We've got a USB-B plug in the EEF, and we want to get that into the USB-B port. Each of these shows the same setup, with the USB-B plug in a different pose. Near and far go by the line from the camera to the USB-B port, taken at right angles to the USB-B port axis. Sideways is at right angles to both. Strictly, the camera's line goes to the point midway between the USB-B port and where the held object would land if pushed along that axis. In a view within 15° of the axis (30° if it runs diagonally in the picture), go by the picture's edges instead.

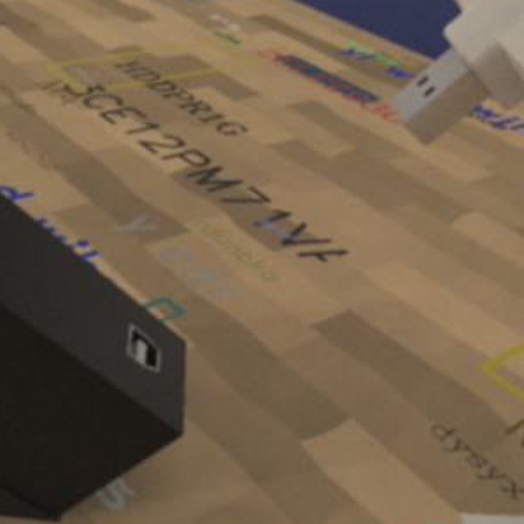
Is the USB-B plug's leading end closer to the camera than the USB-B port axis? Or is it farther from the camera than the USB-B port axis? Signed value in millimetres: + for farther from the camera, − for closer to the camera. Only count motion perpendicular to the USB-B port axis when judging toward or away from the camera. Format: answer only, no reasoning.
1.3
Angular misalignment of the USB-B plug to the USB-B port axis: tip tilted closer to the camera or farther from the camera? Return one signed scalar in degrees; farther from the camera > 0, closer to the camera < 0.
1
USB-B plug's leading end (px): (408, 125)
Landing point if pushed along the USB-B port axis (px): (138, 337)
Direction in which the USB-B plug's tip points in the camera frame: [-0.66, 0.53, 0.53]
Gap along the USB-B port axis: 65.4 mm

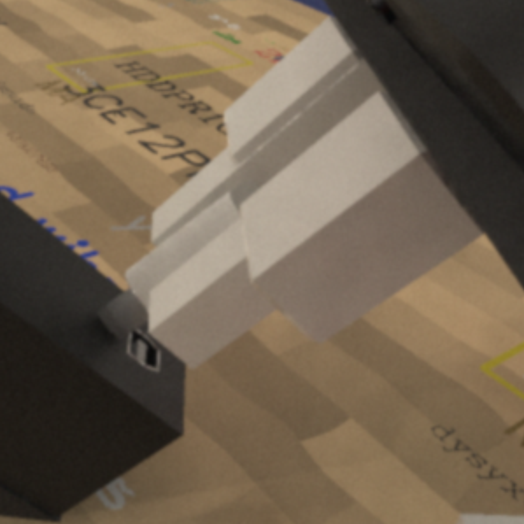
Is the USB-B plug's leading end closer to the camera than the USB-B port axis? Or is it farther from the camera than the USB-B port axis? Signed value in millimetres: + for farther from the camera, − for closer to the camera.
-4.2
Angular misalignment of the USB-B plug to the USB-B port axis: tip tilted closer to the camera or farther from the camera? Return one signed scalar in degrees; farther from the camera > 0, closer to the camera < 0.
7
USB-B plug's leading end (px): (115, 320)
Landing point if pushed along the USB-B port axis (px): (111, 324)
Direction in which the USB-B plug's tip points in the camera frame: [-0.67, 0.43, 0.60]
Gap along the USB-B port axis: 1.5 mm

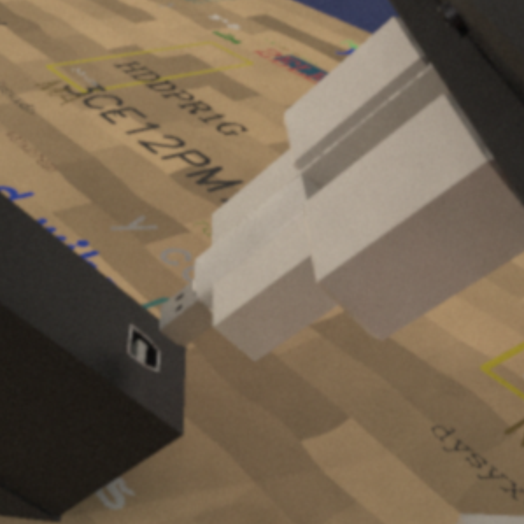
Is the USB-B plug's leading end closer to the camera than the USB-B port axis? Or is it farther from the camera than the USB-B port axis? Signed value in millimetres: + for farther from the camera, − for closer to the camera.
0.0
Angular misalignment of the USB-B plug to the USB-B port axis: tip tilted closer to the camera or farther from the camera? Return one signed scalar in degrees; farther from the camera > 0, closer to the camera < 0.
0
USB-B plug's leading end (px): (171, 328)
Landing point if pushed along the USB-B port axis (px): (144, 350)
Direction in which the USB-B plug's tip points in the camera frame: [-0.69, 0.52, 0.51]
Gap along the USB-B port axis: 8.2 mm
